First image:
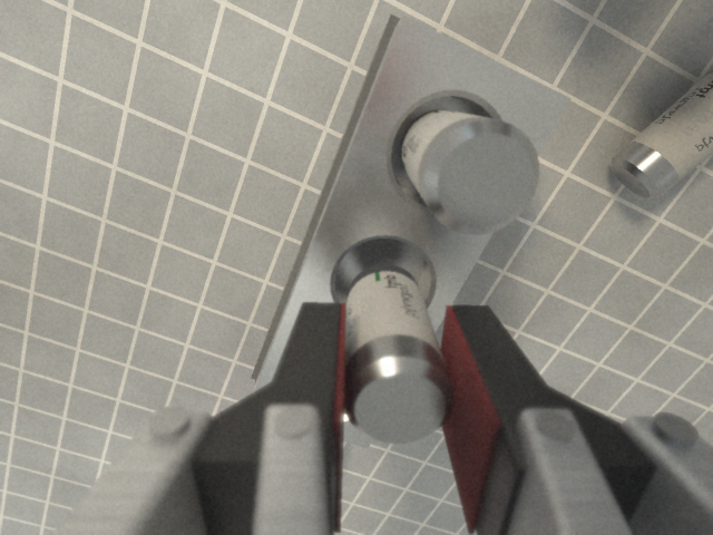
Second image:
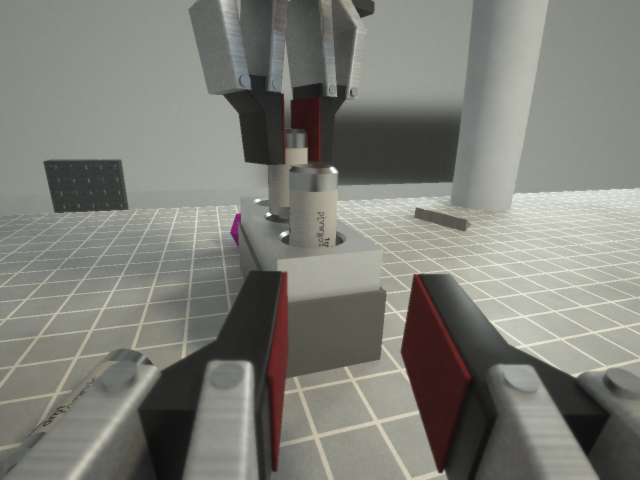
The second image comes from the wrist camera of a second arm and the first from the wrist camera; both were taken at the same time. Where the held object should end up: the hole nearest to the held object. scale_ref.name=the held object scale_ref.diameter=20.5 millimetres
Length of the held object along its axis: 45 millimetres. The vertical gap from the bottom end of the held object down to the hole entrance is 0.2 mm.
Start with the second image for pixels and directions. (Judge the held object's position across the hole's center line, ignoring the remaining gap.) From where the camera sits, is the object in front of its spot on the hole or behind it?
behind
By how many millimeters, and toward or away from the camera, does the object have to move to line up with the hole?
2.1 mm toward the camera.
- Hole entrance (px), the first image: (383, 285)
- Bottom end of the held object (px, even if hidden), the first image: (383, 294)
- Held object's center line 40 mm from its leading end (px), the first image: (397, 391)
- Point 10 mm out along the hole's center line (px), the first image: (385, 303)
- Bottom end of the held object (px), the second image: (287, 214)
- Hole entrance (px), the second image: (291, 216)
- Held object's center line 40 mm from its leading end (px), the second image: (287, 138)
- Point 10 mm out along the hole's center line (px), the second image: (291, 197)
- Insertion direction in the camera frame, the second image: [-0.02, 0.95, 0.31]
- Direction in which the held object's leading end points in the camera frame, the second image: [-0.02, 0.95, 0.31]
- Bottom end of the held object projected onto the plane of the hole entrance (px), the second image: (287, 215)
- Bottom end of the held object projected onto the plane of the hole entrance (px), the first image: (383, 294)
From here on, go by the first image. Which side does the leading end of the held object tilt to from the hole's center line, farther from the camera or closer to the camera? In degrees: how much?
0 deg
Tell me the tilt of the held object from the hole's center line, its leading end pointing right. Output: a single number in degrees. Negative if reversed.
0
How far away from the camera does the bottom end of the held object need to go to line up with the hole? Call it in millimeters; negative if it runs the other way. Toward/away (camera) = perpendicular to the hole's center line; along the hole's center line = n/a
-2.7
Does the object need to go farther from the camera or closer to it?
Closer to the camera, by 2.7 mm.
